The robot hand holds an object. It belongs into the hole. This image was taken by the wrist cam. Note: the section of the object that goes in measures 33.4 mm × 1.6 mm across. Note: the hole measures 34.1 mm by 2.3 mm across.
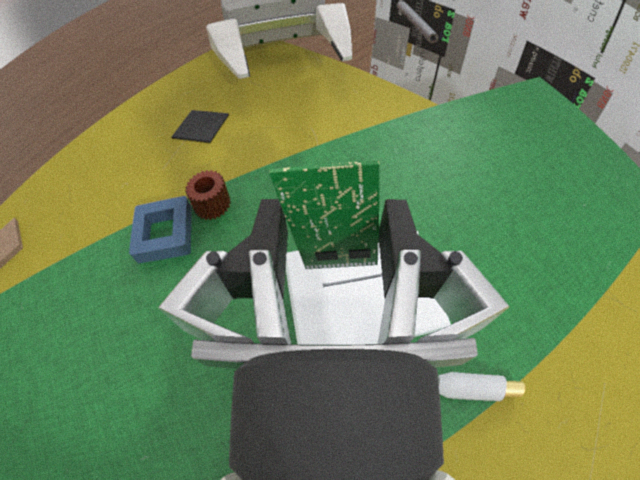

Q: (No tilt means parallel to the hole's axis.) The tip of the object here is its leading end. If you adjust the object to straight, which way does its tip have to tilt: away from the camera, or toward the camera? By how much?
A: Toward the camera, 2 degrees

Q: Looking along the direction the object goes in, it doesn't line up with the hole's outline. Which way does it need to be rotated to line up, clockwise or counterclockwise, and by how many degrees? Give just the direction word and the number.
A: counterclockwise 11

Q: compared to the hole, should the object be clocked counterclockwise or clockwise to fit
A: counterclockwise

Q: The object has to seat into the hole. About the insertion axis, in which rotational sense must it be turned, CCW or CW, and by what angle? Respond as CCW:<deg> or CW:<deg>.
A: CCW:11

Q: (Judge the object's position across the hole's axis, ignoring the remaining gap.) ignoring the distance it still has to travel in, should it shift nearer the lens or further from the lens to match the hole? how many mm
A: further from the lens, 9 mm

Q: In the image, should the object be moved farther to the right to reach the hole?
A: Yes

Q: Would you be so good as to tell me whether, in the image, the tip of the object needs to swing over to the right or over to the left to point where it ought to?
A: It needs to swing 7° over to the left.

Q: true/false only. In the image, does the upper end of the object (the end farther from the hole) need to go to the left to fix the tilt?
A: false

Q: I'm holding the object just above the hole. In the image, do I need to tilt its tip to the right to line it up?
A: No
